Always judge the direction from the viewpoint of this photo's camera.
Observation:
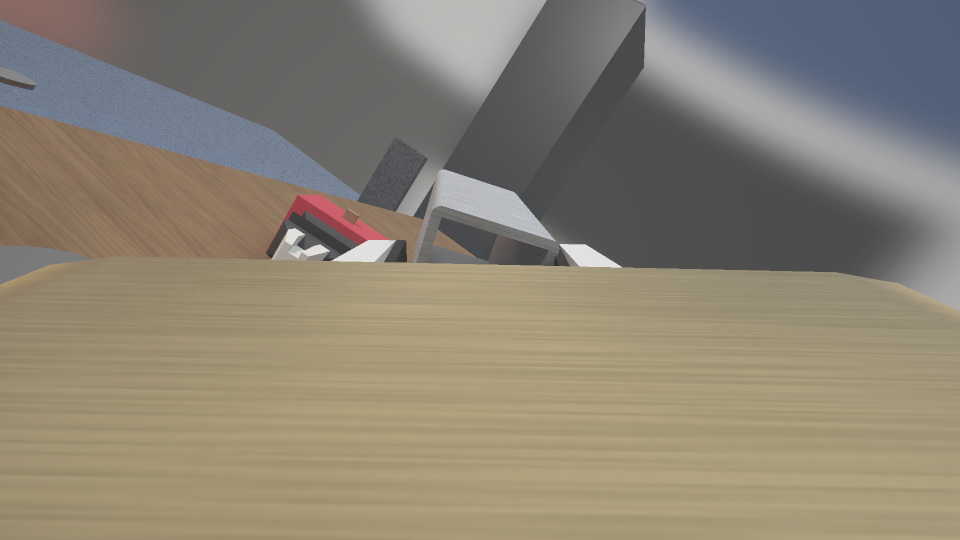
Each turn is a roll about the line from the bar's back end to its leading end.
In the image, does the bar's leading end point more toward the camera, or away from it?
Away

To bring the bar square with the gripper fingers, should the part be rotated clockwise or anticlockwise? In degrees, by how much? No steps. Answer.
17 deg anticlockwise
